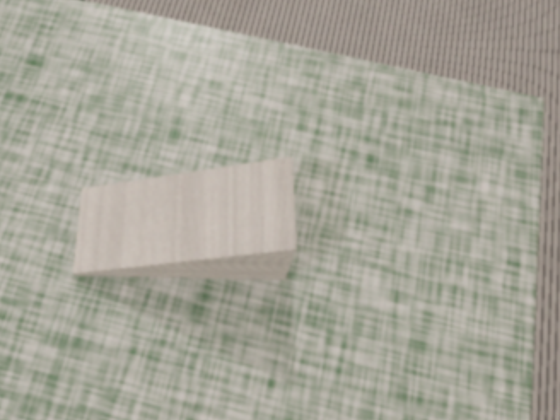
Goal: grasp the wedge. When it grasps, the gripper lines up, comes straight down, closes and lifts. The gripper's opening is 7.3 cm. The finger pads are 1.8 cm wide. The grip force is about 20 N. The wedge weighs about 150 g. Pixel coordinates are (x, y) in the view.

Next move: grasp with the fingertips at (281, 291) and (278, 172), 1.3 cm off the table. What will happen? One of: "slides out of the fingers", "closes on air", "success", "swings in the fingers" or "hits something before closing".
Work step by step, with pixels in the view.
Way in: clear.
The fingers overlap it by 3.4 cm from their tips.
Width at the pads: 5.5 cm
Once gripped, the pads press on it about 10° from head-on.
Weight: about 150 g
Center of mass: (211, 223), 3.9 cm horizontally from the middle of where it's gripped
The pads can hold that.
Answer: success
